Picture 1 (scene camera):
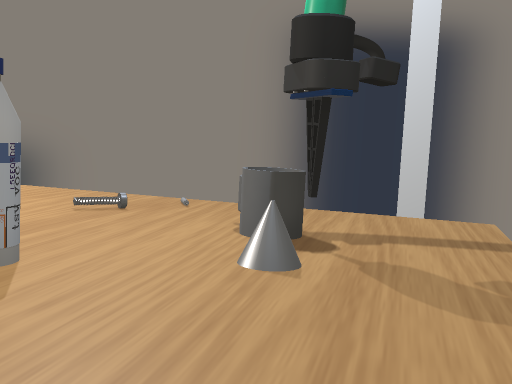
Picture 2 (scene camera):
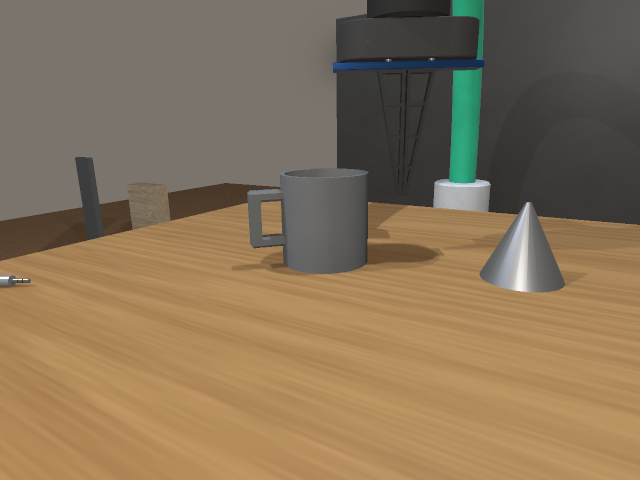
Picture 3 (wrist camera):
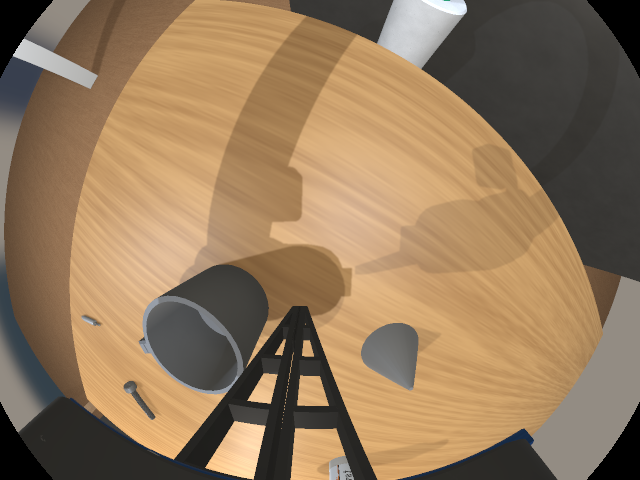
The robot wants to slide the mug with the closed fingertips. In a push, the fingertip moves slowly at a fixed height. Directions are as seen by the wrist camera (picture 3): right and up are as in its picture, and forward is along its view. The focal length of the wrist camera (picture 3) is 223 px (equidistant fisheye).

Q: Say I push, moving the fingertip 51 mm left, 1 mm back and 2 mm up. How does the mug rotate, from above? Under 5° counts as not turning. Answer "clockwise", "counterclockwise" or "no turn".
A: counterclockwise
